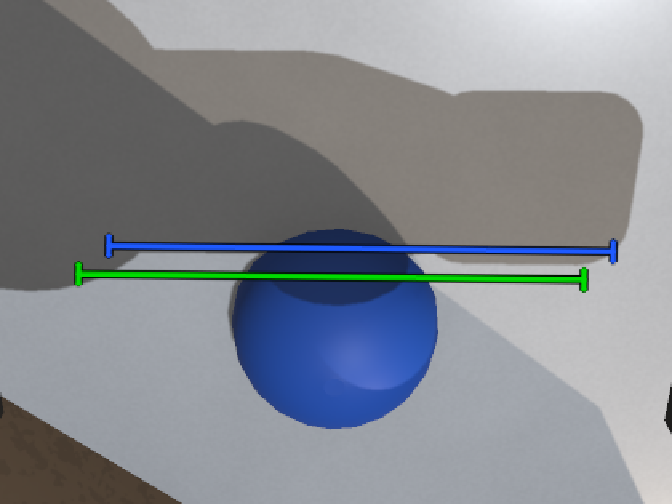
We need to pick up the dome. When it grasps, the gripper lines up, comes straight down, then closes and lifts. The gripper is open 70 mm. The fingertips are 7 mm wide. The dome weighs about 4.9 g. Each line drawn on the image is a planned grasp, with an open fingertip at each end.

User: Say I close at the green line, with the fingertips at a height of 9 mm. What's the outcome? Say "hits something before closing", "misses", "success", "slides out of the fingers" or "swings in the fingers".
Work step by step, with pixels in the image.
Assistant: Open fingertips: (78, 273) and (583, 279)
Way in: clear.
The fingers overlap it by 4 mm from their tips.
They meet a corner or a slope.
That's too steep for friction to hold.
Answer: slides out of the fingers
